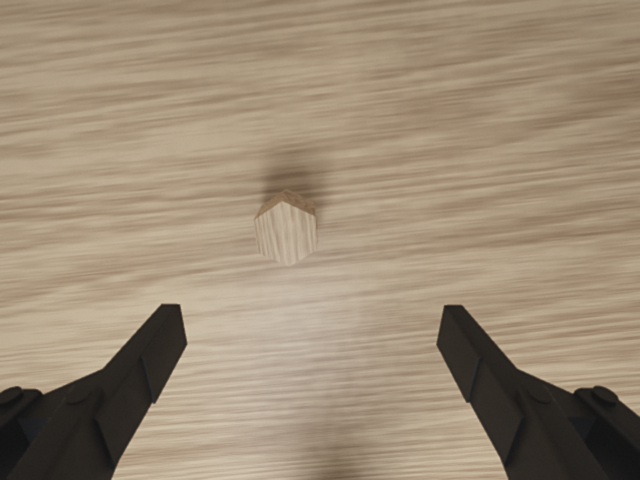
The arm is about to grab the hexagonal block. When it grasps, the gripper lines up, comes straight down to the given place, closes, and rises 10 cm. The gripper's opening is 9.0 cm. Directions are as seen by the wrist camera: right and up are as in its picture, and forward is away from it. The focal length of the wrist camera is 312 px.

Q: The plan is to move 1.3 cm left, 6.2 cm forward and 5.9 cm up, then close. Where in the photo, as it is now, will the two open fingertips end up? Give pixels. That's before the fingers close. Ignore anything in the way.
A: [209, 186] and [373, 188]

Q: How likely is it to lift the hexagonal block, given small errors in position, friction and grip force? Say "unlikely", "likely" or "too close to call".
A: unlikely

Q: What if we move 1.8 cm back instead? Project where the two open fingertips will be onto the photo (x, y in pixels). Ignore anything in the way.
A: [158, 340] and [462, 341]

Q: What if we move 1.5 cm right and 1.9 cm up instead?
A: [226, 270] and [481, 272]

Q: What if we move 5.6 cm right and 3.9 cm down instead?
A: [343, 434] and [596, 433]

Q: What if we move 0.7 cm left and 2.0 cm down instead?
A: [162, 380] and [418, 380]

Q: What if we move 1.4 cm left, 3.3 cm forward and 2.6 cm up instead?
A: [186, 247] and [382, 248]

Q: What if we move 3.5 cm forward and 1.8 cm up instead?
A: [217, 264] and [410, 265]

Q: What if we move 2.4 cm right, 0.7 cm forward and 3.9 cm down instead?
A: [256, 423] and [496, 423]

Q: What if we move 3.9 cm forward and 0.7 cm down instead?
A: [220, 317] and [408, 318]
